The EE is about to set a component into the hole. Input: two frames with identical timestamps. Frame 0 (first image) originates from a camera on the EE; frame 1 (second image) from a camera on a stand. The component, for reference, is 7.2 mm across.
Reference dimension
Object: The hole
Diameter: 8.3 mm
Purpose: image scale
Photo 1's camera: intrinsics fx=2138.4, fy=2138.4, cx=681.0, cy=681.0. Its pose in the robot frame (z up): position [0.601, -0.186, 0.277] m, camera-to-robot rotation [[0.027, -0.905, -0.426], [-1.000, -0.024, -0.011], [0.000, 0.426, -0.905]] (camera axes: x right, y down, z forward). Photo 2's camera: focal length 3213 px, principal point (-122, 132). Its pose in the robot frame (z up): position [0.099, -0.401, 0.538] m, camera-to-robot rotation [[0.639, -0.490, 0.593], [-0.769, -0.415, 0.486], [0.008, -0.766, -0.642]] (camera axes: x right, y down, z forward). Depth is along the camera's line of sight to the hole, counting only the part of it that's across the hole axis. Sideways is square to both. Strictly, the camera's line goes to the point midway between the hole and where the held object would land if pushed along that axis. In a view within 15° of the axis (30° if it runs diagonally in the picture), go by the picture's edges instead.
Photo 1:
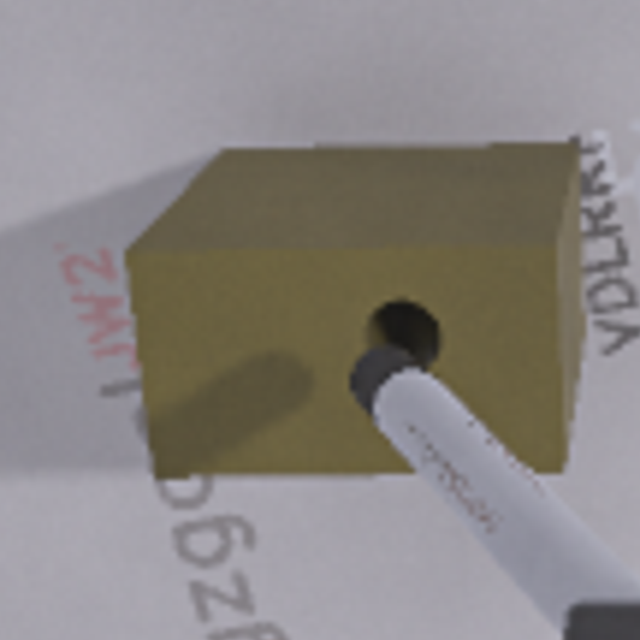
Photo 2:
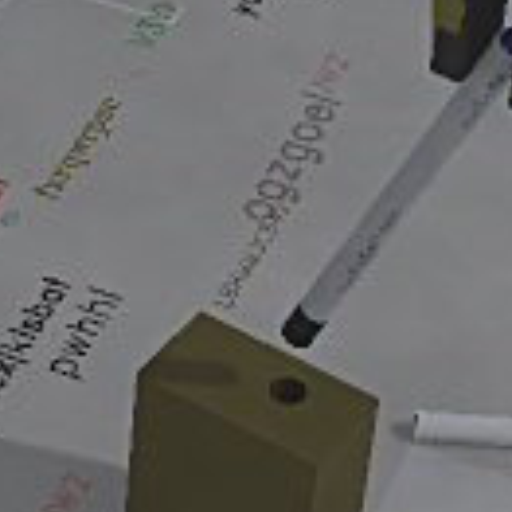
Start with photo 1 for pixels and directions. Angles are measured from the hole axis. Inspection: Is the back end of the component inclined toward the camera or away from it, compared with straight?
The back end is inclined 11° toward the camera.
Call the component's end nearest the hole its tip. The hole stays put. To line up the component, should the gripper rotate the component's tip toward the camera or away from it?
Rotate the tip 11° toward the camera.
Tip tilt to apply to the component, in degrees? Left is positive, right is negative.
-18°
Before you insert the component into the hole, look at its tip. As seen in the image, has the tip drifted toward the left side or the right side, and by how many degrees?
The left side, 18 degrees
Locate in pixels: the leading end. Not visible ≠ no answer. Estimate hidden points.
(383, 377)
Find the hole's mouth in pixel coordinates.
(403, 338)
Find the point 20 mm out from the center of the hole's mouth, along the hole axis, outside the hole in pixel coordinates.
(379, 395)
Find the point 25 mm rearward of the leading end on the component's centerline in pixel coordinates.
(449, 447)
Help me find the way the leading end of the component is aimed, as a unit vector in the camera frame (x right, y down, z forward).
[-0.36, -0.37, 0.86]
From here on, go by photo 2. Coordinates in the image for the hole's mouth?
(288, 390)
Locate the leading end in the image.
(295, 336)
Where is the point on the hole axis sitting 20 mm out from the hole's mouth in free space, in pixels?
(296, 322)
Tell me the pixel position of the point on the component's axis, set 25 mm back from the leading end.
(344, 271)
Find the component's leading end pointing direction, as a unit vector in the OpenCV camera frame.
[-0.31, 0.58, 0.75]
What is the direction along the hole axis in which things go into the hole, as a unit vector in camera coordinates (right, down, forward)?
[-0.01, 0.77, 0.64]
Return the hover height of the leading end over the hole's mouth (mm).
15.6
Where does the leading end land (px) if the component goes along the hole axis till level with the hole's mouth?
(288, 389)
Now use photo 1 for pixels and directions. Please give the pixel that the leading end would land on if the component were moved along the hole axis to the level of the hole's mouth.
(401, 334)
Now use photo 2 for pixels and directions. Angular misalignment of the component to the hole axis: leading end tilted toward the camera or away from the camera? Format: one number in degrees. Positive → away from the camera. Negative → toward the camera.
+9
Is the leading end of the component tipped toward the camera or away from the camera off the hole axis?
Away
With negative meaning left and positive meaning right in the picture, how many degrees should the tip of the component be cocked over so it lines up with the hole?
19°
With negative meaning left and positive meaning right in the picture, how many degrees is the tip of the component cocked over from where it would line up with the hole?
-19°
